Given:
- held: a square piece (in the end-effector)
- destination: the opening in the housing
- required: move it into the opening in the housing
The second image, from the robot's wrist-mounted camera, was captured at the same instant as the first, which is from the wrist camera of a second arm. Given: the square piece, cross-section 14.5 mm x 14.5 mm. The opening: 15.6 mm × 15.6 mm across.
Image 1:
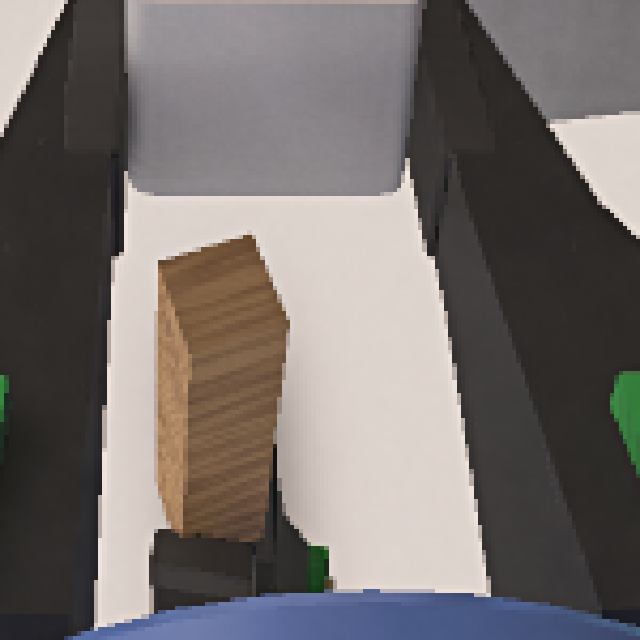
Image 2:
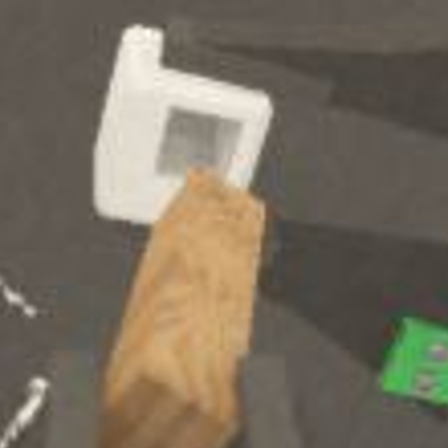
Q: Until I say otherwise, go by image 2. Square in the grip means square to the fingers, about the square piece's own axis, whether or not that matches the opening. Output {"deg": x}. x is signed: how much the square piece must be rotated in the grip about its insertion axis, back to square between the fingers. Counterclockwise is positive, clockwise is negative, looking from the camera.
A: {"deg": 30}
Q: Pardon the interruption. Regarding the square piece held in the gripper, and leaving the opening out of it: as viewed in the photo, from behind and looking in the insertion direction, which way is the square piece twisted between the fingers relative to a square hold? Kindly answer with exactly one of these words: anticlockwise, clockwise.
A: clockwise
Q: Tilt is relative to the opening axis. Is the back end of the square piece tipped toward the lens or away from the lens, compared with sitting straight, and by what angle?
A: Toward the lens, 5°
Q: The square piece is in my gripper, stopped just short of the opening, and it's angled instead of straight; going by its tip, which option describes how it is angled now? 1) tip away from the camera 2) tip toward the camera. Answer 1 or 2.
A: 1
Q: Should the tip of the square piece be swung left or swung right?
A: It should be swung left.
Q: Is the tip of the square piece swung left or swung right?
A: It's swung right.
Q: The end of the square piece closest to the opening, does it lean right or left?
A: It leans right.
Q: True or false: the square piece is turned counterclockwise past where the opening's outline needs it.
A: False
